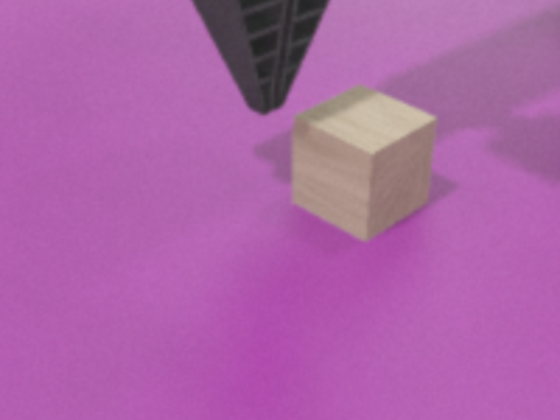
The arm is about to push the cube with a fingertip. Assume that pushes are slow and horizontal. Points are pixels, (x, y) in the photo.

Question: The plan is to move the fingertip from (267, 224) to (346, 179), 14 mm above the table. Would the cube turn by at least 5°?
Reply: No.
